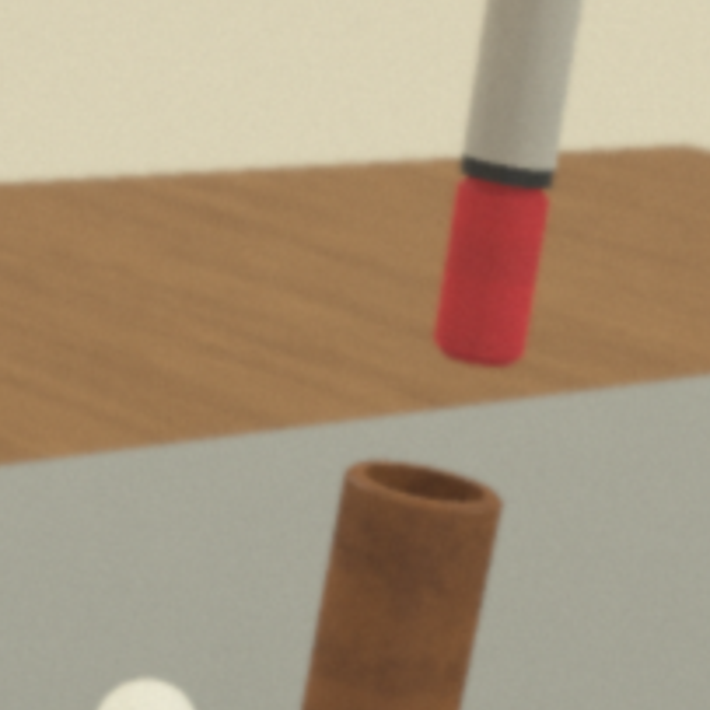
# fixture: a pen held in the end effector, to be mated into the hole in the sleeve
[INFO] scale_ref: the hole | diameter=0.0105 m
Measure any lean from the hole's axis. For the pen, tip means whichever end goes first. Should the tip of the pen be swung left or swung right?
It should be swung left.
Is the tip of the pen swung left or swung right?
It's swung right.
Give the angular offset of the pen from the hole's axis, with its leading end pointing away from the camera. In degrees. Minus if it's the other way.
-1
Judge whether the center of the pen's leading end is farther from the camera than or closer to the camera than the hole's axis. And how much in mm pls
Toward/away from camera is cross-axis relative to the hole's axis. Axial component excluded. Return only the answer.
closer, 3.9 mm
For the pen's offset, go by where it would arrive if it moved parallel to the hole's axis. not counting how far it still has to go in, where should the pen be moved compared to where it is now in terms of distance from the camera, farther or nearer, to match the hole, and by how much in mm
farther, 3.9 mm
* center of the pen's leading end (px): (476, 359)
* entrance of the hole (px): (424, 483)
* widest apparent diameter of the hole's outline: 123 px
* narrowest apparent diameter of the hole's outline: 29 px
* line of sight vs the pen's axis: 80°
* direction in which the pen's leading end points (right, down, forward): [-0.17, 0.92, 0.36]
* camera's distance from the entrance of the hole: 24.9 cm
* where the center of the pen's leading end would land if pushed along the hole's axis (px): (448, 499)
